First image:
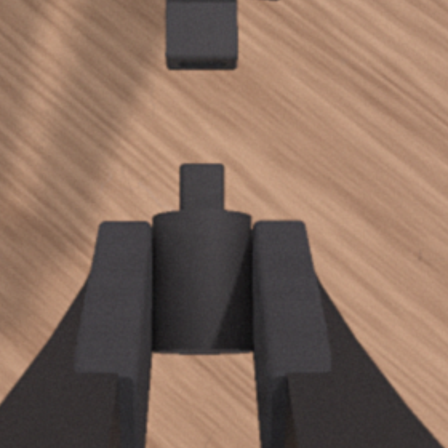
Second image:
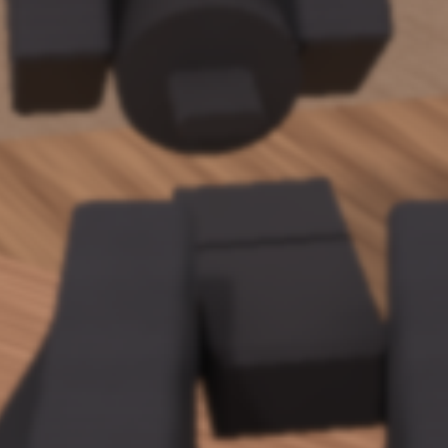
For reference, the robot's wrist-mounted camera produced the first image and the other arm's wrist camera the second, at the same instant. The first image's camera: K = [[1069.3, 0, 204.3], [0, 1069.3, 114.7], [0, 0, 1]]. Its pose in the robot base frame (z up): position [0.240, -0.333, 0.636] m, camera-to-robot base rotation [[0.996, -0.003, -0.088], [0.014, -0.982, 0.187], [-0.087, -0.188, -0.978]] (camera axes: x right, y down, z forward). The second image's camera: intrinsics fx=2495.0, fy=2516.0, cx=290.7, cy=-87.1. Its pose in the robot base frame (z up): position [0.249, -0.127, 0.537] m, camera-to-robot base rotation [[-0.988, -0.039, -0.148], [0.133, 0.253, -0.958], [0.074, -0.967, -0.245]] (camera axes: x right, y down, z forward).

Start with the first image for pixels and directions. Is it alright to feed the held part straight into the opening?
Yes. It's lined up and straight, so guide it straight in.

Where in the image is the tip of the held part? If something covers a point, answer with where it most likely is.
x=202, y=164

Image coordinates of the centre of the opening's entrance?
x=201, y=64

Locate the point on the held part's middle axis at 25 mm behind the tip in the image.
x=202, y=329

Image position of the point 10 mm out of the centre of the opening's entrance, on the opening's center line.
x=201, y=125

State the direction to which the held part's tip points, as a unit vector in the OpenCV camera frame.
[0.00, -0.96, 0.28]

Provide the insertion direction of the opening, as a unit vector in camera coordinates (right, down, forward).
[0.00, -0.96, 0.28]

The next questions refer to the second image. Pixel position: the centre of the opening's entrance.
x=250, y=220

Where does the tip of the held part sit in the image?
x=222, y=124

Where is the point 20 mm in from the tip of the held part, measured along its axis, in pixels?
x=193, y=26

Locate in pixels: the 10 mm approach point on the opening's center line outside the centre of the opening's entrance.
x=232, y=160

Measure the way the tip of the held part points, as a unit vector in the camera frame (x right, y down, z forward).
[0.15, 0.34, -0.93]

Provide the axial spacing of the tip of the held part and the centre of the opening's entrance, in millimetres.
16 mm

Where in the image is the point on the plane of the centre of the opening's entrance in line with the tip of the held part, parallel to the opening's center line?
x=250, y=220

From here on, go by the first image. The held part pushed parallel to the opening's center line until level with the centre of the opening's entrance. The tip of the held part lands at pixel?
x=201, y=64
